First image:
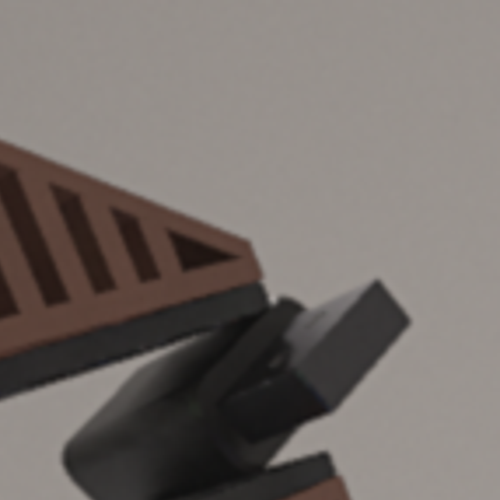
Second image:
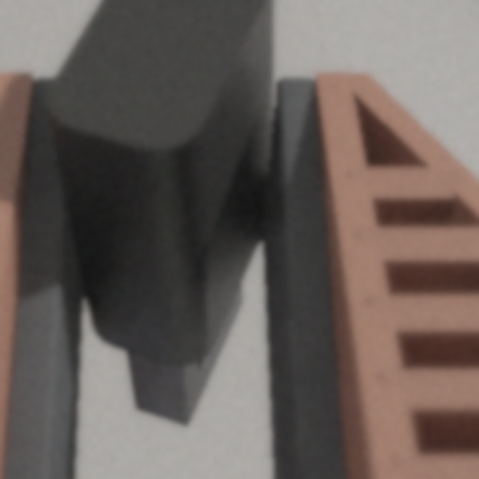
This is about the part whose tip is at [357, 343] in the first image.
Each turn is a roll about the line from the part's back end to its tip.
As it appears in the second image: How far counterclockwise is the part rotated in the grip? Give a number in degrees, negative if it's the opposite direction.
-22

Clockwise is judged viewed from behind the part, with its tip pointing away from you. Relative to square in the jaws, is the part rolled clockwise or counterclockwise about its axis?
Clockwise
